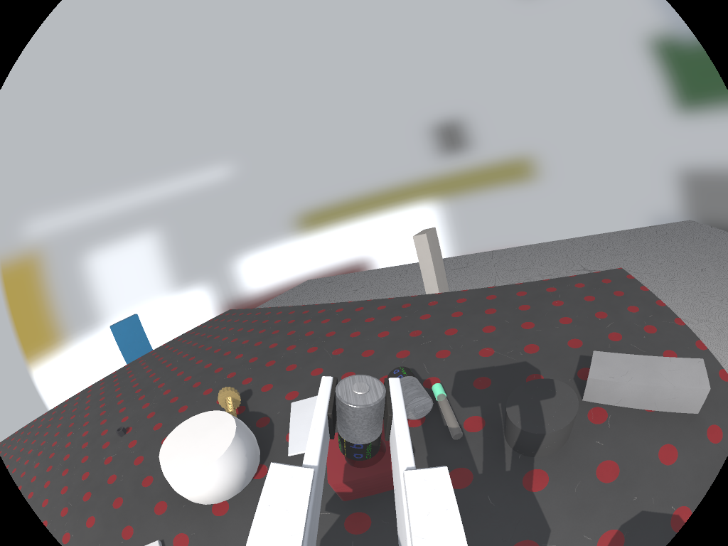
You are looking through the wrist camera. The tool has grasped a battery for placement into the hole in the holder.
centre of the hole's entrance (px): (364, 451)
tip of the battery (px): (359, 444)
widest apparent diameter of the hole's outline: 43 px
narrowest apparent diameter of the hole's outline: 31 px
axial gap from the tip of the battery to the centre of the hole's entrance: 10.9 mm
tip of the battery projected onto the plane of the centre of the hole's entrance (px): (364, 454)
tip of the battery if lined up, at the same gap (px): (360, 441)
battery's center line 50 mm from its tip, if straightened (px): (333, 387)
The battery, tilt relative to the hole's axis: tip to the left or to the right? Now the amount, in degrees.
left, 15°
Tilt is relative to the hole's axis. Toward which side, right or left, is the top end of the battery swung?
right
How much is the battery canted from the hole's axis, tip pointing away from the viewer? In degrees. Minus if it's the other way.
9
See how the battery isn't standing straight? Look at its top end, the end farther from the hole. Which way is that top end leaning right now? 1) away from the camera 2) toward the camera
2
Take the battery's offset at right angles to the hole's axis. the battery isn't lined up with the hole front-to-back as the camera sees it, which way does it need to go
back, away from the camera
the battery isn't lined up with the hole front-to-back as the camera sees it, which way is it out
forward, toward the camera
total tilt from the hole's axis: 17°
